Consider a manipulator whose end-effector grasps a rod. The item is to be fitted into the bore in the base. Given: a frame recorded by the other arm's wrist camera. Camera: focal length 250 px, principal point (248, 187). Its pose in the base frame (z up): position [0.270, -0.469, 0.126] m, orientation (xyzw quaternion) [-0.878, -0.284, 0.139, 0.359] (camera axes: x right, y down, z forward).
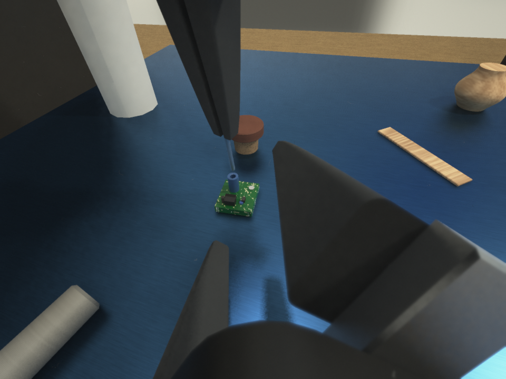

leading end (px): (232, 169)
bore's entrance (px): (232, 176)
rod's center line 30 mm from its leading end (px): (227, 142)
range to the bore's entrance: 22.4 cm
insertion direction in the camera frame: [0.04, 0.71, 0.70]
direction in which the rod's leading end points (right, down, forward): [0.09, 0.63, 0.77]
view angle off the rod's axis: 44°
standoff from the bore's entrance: 8 mm
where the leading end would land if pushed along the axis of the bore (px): (233, 175)
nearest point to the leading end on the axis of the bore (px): (232, 169)
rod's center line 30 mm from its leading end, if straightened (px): (229, 140)
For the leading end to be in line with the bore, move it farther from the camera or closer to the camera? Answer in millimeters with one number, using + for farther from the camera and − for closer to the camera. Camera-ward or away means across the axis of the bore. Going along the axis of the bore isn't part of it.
-1
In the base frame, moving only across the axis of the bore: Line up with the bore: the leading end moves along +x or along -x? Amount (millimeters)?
0 mm
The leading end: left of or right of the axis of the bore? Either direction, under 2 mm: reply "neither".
neither
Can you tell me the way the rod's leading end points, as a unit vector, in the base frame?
[-0.02, 0.11, -0.99]
